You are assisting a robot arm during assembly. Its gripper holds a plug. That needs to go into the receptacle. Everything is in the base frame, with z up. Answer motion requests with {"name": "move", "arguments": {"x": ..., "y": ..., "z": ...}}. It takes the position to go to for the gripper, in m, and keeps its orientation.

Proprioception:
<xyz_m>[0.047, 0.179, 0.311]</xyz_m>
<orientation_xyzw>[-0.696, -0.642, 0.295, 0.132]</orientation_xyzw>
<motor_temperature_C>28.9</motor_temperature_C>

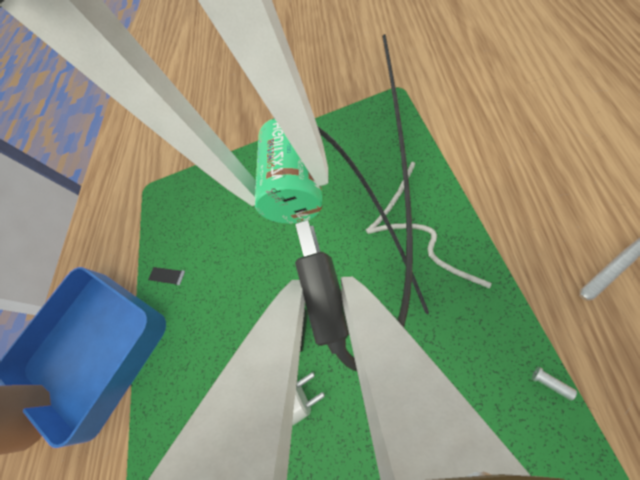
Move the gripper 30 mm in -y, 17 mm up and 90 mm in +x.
{"name": "move", "arguments": {"x": 0.137, "y": 0.149, "z": 0.328}}
